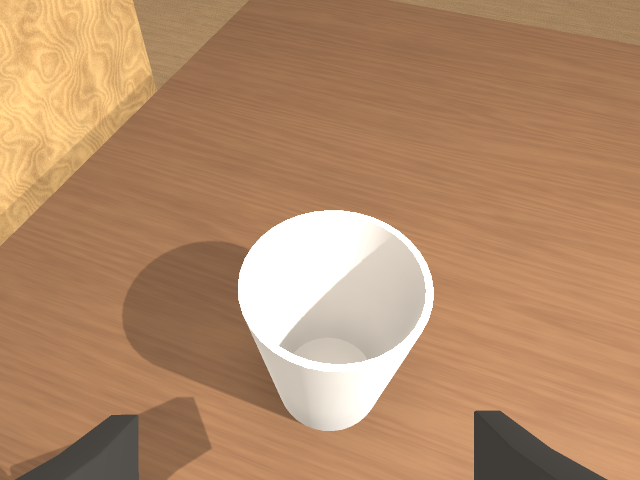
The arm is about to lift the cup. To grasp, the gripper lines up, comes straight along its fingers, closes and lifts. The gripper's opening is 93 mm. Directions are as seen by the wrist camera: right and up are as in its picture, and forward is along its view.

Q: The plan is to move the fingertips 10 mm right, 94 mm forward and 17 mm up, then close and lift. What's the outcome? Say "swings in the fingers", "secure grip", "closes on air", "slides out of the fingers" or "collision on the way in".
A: secure grip

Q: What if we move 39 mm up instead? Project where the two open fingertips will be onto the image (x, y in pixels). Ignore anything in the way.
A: [138, 314] and [474, 312]

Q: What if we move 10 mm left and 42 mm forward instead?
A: [154, 404] and [411, 402]

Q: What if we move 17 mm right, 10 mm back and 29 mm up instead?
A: [189, 356] and [549, 353]

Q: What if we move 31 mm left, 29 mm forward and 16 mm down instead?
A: [77, 466] and [356, 462]

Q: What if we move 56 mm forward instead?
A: [191, 392] and [429, 389]

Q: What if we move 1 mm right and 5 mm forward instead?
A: [147, 447] and [470, 443]
